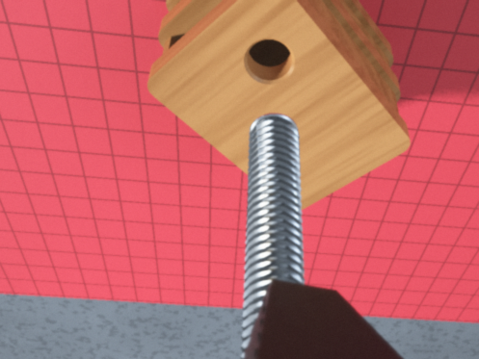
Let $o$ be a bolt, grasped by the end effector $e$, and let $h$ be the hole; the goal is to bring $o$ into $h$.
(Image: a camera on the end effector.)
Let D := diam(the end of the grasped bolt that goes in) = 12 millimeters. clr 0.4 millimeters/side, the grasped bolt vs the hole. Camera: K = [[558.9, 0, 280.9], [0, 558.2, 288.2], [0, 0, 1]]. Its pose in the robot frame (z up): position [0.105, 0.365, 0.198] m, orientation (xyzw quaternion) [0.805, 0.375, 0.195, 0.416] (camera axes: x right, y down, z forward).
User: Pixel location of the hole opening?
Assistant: (269, 62)
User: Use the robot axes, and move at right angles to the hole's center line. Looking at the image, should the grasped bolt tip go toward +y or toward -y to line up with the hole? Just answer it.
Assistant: -y
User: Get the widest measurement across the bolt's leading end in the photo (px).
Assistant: 48 px
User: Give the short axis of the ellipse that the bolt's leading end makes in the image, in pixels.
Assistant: 39 px
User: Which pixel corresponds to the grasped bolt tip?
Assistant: (274, 132)
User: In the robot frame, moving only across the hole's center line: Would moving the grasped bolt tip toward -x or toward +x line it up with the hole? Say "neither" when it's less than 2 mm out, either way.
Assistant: +x
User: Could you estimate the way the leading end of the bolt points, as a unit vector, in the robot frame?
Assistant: [-0.01, 0.00, -1.00]
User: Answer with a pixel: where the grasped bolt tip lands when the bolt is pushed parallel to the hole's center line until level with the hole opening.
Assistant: (274, 45)
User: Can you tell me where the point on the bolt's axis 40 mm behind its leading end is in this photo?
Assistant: (274, 265)
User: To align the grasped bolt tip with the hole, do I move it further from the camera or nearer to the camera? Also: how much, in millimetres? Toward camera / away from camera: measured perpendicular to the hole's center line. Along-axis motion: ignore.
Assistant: further, 5 mm
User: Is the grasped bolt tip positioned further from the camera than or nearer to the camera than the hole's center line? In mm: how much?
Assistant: nearer, 5 mm
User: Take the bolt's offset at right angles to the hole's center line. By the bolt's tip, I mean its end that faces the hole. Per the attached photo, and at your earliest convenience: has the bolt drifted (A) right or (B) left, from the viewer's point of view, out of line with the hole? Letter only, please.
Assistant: A
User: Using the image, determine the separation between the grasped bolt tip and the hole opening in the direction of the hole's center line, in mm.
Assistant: 37 mm
